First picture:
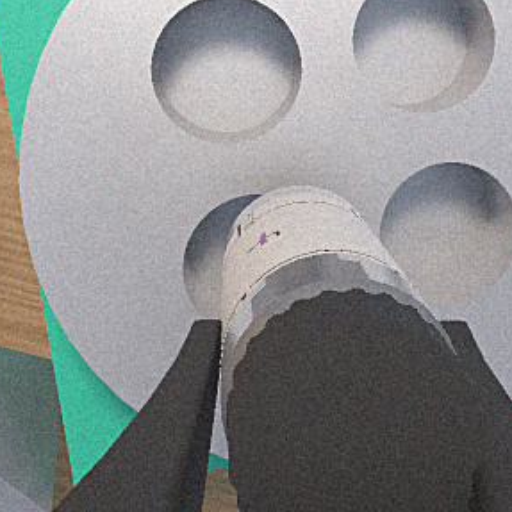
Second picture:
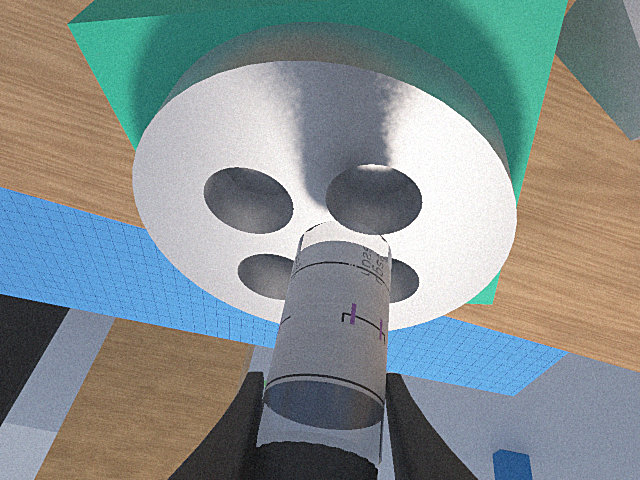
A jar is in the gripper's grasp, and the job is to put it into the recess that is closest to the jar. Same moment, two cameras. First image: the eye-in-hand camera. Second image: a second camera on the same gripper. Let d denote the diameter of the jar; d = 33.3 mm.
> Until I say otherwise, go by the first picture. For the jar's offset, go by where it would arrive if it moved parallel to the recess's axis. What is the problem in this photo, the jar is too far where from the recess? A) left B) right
B
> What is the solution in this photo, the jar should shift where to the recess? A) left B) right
A
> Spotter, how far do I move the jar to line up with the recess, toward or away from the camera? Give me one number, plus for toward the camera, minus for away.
-5.0 mm
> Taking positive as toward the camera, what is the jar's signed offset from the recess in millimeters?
+5.0 mm
